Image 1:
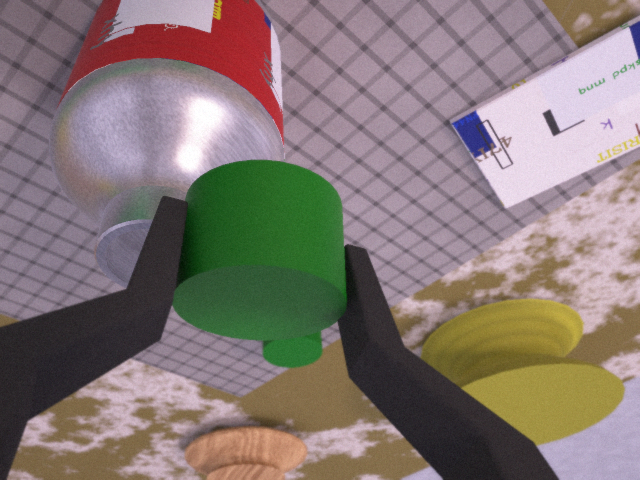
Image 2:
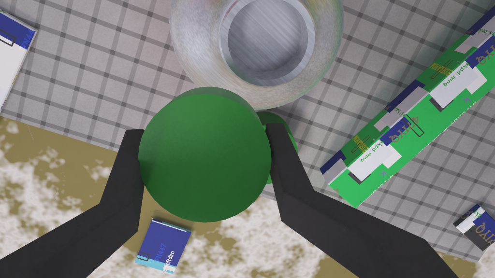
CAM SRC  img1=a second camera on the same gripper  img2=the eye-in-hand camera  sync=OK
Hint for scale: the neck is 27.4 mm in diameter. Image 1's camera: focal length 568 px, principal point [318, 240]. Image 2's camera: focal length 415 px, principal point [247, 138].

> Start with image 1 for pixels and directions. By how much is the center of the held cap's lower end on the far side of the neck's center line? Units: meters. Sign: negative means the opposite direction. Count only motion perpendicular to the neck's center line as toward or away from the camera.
-0.024
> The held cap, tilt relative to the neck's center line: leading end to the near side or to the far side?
near side
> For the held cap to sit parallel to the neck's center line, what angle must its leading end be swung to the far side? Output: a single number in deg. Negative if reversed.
+10
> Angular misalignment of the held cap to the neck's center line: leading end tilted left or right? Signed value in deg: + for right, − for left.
+1
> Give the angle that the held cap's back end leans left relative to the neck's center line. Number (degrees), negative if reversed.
+1
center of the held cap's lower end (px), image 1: [264, 209]
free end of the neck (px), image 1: [155, 261]
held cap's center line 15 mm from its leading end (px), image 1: [261, 273]
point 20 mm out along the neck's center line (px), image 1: [143, 335]
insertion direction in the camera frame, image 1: [-0.06, -0.74, 0.66]
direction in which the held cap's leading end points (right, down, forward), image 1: [-0.01, -0.85, 0.53]
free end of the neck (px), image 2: [268, 40]
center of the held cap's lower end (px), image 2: [209, 141]
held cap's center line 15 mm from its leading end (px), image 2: [206, 153]
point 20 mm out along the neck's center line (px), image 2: [277, 53]
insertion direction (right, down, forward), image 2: [-0.06, -0.37, 0.93]
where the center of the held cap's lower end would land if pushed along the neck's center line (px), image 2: [209, 136]
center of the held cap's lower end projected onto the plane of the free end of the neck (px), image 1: [264, 196]
